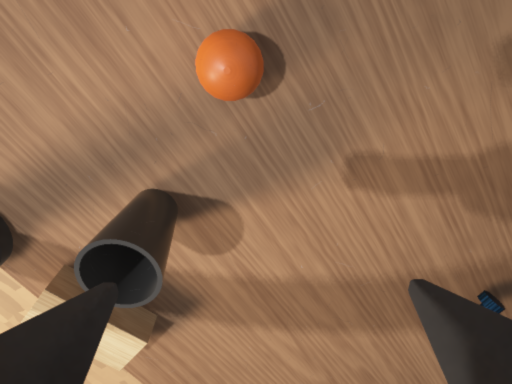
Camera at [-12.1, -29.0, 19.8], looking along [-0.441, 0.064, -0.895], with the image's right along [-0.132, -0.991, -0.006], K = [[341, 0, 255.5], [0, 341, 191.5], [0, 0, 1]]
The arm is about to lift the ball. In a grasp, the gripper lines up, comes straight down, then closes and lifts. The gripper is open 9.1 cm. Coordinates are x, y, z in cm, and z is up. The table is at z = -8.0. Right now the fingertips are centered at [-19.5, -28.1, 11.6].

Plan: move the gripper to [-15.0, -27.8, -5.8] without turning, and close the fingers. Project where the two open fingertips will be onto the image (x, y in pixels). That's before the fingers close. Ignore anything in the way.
[184, 70] and [311, 68]

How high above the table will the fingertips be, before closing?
2.2 cm

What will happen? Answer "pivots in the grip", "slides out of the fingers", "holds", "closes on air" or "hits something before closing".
holds

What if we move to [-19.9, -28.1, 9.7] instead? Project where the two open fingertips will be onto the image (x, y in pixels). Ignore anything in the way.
[140, 262] and [387, 259]

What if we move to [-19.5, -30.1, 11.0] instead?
[181, 270] and [462, 266]

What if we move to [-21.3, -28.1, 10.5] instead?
[144, 304] and [393, 302]
